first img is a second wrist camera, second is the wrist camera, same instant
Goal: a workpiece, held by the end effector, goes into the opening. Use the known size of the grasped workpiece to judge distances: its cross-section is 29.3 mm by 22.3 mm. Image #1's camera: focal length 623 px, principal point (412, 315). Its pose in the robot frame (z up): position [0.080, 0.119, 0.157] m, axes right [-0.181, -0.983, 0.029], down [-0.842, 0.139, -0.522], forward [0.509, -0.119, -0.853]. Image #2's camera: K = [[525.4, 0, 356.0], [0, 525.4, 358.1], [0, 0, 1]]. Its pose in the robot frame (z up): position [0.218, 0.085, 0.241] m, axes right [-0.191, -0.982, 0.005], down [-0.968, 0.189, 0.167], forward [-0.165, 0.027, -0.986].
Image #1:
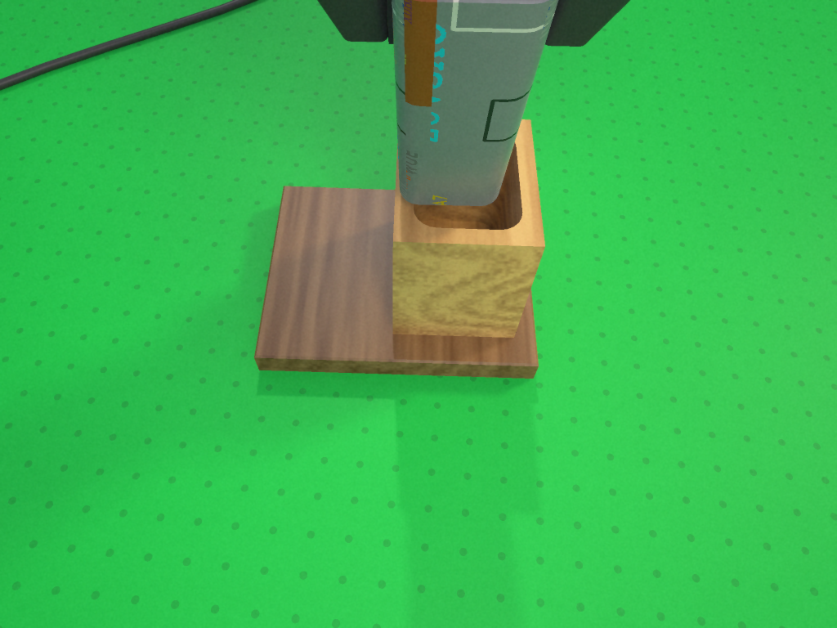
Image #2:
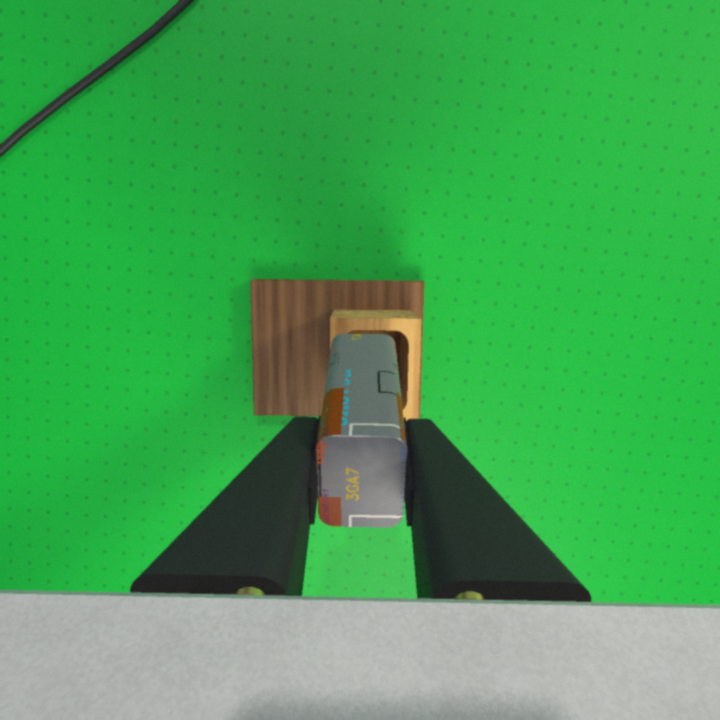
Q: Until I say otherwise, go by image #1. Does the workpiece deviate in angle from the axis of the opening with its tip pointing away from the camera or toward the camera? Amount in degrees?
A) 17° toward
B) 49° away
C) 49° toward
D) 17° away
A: D

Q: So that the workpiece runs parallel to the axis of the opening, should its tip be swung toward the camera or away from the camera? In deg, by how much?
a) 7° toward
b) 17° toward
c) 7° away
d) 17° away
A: b

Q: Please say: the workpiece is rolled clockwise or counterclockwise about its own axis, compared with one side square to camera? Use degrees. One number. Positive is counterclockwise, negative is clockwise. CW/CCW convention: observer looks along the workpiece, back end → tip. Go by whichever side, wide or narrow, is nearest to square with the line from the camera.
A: +5

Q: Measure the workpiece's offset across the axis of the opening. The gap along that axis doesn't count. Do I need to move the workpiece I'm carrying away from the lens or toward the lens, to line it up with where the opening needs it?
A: I need to move it toward the lens.

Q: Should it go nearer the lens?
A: Yes
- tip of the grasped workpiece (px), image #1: (449, 146)
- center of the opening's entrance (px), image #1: (466, 176)
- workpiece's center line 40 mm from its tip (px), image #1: (464, 21)
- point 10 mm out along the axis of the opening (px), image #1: (471, 144)
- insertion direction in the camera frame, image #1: [-0.03, 0.52, 0.85]
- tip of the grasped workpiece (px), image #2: (362, 371)
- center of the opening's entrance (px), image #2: (374, 372)
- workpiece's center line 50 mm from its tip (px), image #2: (361, 457)
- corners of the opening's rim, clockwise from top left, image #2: (341, 329), (409, 330), (407, 414), (341, 413)
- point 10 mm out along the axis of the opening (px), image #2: (375, 378)
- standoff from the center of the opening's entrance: 7.3 mm
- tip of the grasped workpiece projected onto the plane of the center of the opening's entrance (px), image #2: (362, 367)
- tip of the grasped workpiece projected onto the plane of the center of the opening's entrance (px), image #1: (447, 169)

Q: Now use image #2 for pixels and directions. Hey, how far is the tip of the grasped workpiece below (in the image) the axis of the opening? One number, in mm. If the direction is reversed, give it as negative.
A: -2.0

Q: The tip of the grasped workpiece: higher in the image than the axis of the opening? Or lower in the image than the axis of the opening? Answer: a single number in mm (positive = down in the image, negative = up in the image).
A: -2.0
